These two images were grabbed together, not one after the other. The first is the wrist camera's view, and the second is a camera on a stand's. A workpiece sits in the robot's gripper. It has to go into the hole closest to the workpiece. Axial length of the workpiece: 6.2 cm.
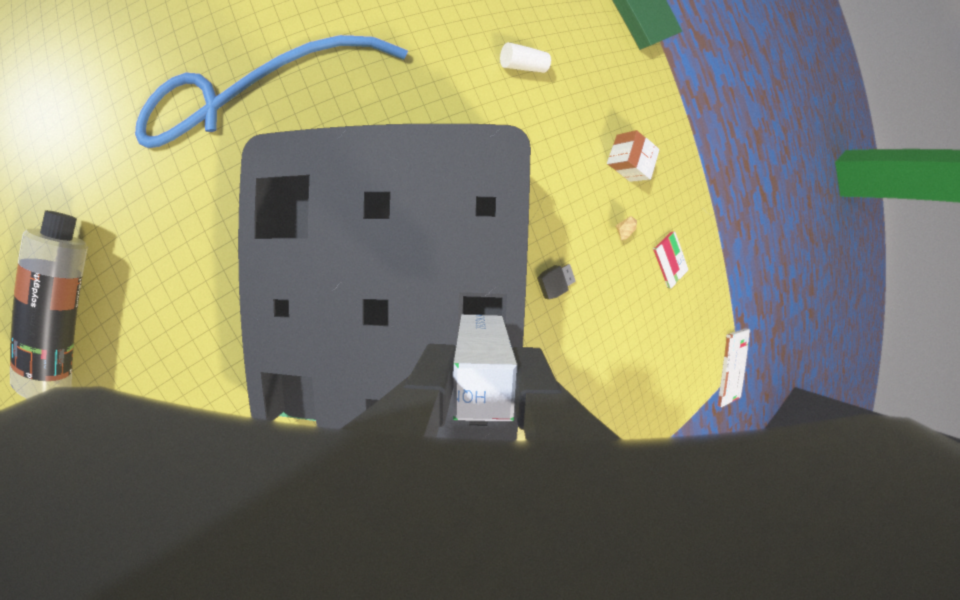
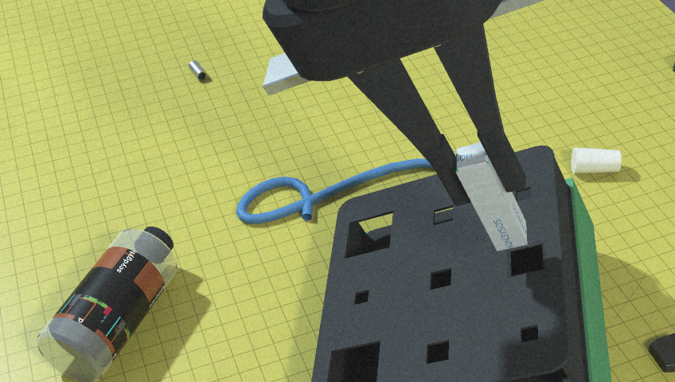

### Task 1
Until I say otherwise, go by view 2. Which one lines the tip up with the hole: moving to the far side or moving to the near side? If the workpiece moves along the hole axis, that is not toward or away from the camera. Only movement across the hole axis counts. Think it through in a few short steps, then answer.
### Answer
Tip at [512, 237], hole at [526, 258]
Gap along the axis ≈ 21.2 mm
Pushed straight in, it lands at [526, 263]
Its miss has a component of 4.1 px to the near side
Scale that way ≈ 1.4 px/mm
Offset = 4.1 / 1.4 = 2.9 mm
Answer: far side

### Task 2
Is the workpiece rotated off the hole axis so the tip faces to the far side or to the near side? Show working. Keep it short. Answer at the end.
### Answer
If it were straight, the workpiece would be seen about 46° from end-on
It's seen about 44° from end-on
Its tail end leans 46 - 44 = 2° to the near side, so its tip points to the far side
Answer: far side
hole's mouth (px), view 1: [482, 316]
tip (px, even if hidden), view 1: [481, 334]
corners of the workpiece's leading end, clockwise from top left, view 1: [464, 316], [499, 317], [497, 351], [463, 350]
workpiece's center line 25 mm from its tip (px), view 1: [482, 352]
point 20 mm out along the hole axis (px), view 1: [481, 325]
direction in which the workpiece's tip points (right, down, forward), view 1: [-0.01, -0.17, 0.99]
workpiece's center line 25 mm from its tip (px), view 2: [496, 205]
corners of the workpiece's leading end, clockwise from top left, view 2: [498, 230], [524, 224], [525, 244], [499, 250]
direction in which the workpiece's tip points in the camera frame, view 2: [0.43, 0.66, 0.62]
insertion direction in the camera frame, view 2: [0.45, 0.67, 0.59]
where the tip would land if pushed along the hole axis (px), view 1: [481, 323]
